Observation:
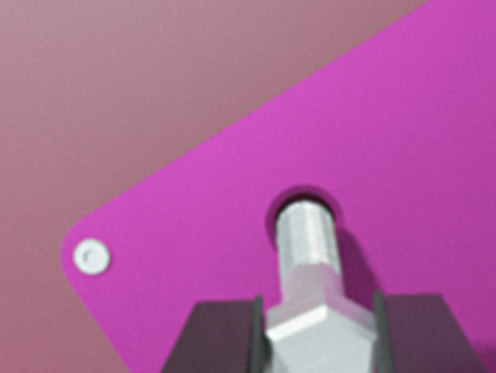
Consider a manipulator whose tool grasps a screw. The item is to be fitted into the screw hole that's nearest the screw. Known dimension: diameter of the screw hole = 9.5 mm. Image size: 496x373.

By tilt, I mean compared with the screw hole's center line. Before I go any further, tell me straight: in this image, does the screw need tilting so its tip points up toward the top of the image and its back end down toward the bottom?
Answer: No
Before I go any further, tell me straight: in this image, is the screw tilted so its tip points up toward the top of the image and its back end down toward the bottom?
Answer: Yes
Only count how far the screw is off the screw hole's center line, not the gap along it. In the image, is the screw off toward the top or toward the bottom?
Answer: Top
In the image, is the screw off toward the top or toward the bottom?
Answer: Top
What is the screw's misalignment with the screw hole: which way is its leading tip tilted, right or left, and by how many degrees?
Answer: Left, 2.1 degrees
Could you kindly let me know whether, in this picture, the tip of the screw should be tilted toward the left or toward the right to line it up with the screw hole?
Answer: The tip should be tilted toward the right.
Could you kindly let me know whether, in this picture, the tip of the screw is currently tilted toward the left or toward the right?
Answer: The tip is tilted toward the left.
